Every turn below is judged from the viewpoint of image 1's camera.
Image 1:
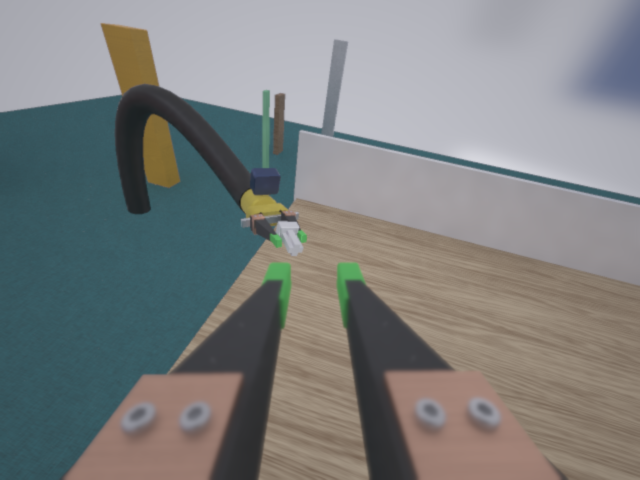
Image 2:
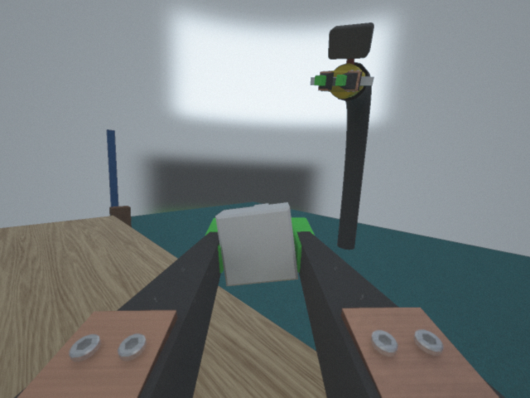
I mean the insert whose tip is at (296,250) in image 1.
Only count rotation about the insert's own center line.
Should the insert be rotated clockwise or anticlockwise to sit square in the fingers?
anticlockwise
